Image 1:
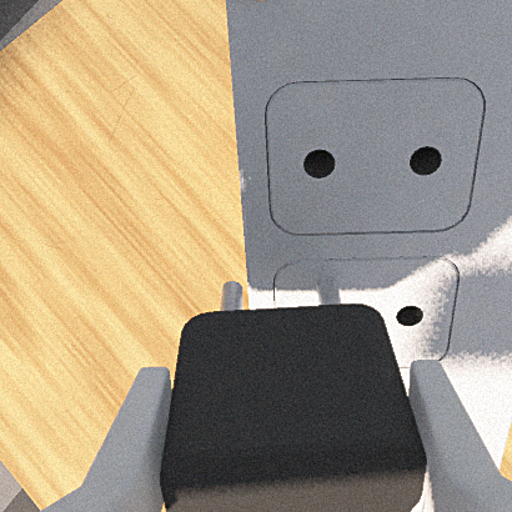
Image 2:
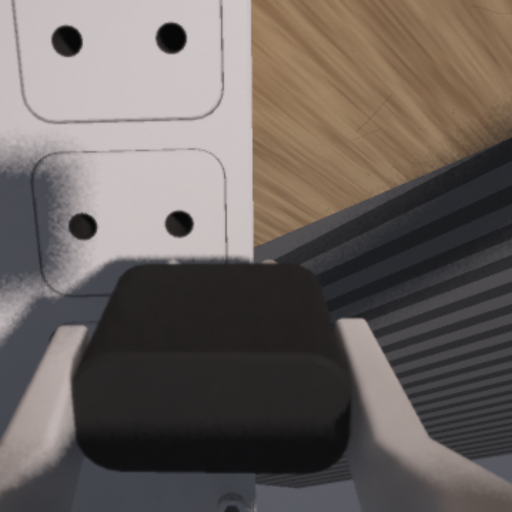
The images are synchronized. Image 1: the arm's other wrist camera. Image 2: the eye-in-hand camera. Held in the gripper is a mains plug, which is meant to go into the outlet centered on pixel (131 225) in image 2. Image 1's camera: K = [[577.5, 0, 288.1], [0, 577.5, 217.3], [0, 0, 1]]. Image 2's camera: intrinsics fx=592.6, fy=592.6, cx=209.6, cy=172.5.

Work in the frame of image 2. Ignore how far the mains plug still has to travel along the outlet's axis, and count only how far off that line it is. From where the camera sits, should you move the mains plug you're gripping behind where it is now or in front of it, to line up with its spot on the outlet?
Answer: In front
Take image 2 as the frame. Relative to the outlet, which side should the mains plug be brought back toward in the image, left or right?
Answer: Left
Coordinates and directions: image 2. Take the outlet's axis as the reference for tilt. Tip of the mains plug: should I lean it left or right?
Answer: Left.
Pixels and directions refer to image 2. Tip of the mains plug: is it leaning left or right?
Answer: Right.
